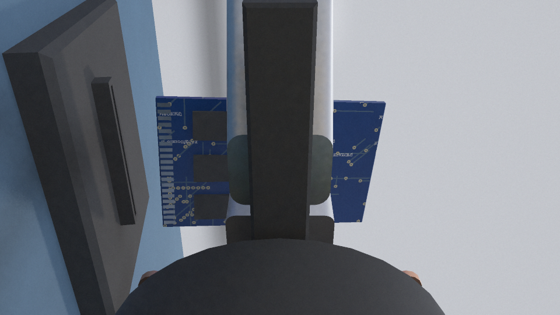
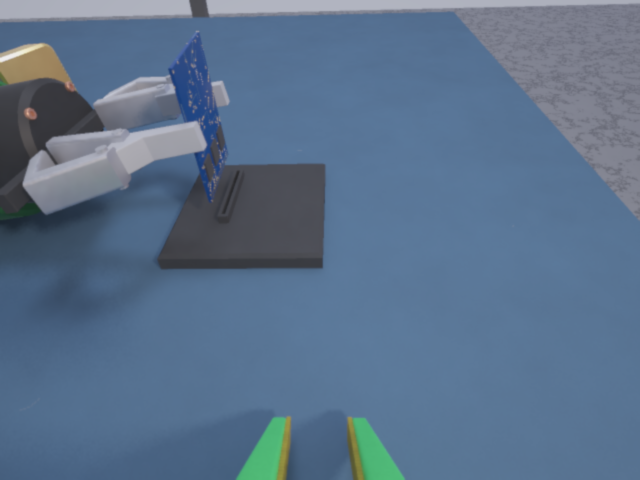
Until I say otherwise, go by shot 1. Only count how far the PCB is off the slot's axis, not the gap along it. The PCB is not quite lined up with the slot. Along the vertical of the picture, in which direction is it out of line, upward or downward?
Downward

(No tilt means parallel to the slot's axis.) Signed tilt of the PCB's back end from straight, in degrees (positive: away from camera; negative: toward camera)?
+2°

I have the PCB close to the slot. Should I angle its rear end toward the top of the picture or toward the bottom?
Top

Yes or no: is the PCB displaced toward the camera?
Yes
